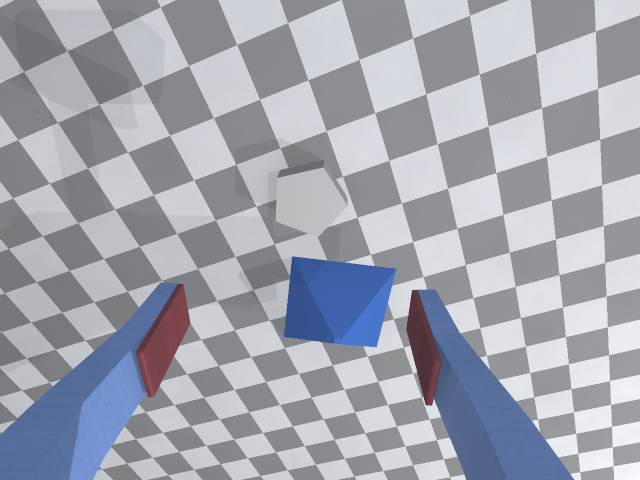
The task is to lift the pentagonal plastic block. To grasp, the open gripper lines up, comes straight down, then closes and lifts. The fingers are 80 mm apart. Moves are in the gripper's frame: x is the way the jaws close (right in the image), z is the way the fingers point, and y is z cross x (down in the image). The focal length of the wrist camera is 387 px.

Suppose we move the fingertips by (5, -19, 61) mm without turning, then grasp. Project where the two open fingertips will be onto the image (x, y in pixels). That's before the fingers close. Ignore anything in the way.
(233, 194) and (401, 198)

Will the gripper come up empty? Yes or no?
No

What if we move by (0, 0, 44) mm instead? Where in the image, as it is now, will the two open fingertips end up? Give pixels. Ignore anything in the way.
(218, 246) and (392, 250)

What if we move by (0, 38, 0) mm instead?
(200, 378) and (397, 384)

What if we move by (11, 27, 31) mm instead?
(241, 310) and (413, 314)

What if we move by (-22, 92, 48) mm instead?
(199, 380) and (336, 384)
